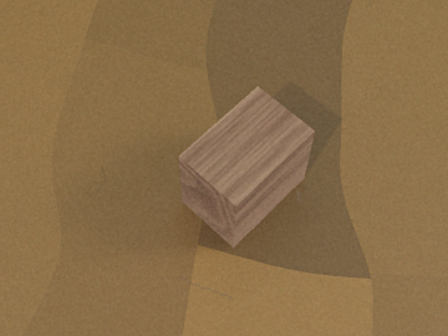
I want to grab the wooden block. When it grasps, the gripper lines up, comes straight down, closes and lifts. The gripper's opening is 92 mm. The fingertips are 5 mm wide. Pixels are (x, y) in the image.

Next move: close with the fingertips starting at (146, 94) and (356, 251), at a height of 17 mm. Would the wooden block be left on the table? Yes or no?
No
